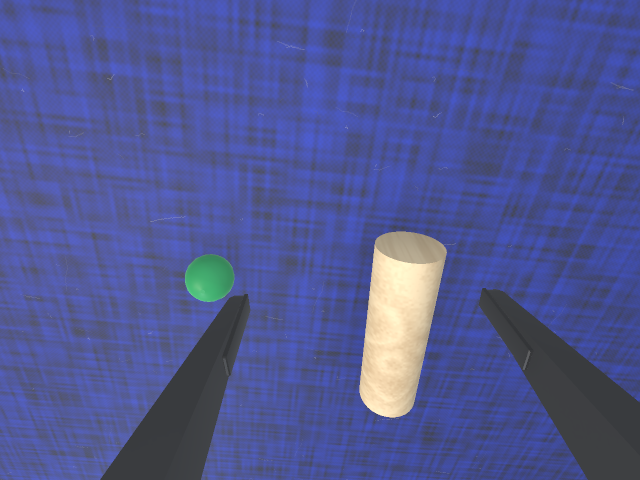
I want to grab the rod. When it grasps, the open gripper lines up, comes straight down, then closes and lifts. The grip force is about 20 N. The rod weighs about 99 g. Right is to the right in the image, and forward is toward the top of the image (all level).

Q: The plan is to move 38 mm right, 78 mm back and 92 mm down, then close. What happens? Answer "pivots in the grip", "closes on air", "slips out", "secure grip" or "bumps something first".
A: secure grip

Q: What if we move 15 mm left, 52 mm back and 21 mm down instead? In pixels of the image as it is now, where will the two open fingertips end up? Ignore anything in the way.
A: (235, 372) and (394, 369)

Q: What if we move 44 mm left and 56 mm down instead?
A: (174, 223) and (323, 219)

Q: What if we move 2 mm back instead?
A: (250, 307) and (478, 301)

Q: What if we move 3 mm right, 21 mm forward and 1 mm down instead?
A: (253, 233) and (506, 225)

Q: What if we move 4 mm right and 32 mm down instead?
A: (276, 249) and (453, 244)

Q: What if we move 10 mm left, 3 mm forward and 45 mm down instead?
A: (246, 227) and (408, 222)

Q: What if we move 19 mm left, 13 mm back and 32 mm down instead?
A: (221, 279) and (388, 274)
